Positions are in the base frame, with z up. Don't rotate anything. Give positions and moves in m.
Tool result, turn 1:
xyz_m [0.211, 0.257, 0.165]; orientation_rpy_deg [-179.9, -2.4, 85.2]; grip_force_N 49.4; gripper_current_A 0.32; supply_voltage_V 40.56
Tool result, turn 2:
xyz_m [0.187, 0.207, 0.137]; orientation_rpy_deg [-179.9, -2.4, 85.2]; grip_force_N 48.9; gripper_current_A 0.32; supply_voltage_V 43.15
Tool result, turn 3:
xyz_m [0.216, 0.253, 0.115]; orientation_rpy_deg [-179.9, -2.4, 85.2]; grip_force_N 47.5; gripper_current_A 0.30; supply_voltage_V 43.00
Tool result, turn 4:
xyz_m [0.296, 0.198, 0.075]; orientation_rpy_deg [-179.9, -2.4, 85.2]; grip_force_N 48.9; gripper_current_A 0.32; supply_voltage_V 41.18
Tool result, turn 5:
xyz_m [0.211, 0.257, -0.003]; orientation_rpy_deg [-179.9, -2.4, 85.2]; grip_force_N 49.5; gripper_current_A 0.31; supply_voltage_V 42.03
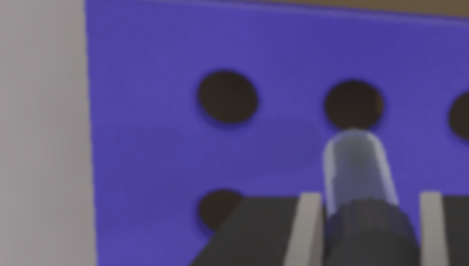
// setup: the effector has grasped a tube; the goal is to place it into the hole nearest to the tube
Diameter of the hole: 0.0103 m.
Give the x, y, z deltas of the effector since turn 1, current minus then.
[0.000, 0.000, -0.168]
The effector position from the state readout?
[0.211, 0.257, -0.003]
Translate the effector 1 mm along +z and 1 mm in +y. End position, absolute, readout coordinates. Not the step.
[0.211, 0.258, -0.002]
